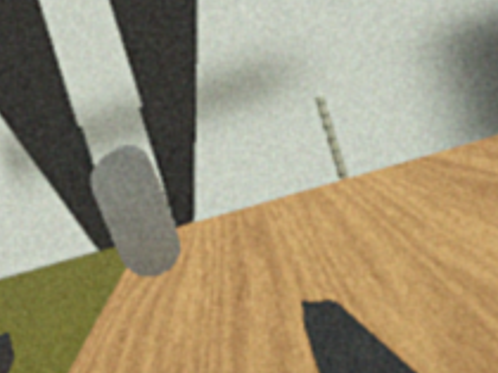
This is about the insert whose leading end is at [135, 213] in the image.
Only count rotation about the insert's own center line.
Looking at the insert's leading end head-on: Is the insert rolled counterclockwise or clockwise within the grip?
Counterclockwise
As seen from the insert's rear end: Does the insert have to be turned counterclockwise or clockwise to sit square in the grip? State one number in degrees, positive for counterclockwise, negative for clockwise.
5.4
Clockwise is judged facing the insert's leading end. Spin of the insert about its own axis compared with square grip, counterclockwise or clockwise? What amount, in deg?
Counterclockwise, 5.4°
